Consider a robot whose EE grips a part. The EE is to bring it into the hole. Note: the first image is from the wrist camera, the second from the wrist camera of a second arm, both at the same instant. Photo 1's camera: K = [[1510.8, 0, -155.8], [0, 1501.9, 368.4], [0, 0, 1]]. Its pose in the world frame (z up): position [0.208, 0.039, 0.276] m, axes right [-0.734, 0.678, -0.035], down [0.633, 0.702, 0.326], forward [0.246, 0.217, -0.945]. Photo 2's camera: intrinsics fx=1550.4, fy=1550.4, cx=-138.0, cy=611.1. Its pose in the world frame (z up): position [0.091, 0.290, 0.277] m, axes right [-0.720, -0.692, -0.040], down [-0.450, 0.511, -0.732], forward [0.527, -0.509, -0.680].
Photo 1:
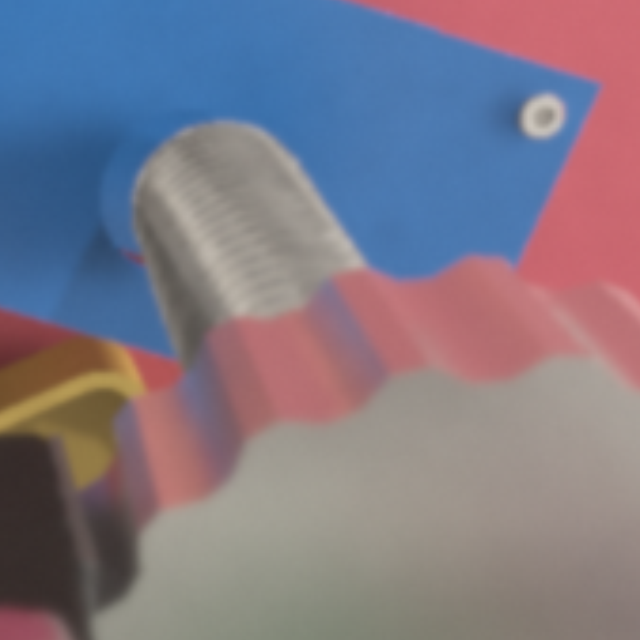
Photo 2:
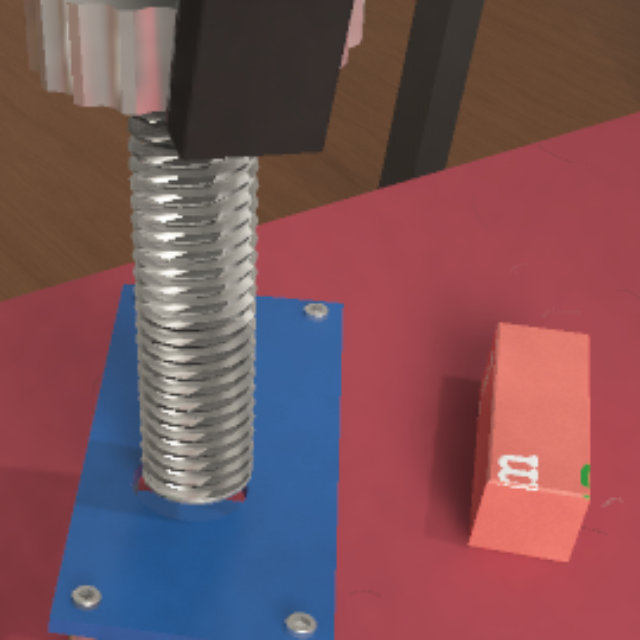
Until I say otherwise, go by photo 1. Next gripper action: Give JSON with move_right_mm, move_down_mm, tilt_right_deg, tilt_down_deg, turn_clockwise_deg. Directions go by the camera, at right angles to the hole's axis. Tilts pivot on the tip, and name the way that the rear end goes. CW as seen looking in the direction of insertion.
{"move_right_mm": -2.2, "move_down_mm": 0.5, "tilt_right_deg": 1, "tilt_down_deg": -6, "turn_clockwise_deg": 0}
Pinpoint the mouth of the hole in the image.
(188, 195)
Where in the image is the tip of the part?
(215, 199)
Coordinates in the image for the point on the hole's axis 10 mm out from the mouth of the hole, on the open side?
(204, 215)
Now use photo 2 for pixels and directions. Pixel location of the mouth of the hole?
(189, 485)
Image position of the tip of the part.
(197, 473)
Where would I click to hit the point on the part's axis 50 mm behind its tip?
(194, 225)
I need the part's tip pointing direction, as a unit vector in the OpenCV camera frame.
[0.15, 0.73, 0.66]
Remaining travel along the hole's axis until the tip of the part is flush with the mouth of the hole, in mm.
4.3 mm
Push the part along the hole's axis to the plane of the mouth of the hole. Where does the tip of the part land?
(194, 492)
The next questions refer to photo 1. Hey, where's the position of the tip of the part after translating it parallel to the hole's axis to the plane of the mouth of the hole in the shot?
(207, 191)
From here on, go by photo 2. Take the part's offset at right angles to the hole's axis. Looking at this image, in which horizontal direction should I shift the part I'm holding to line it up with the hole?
To the left.
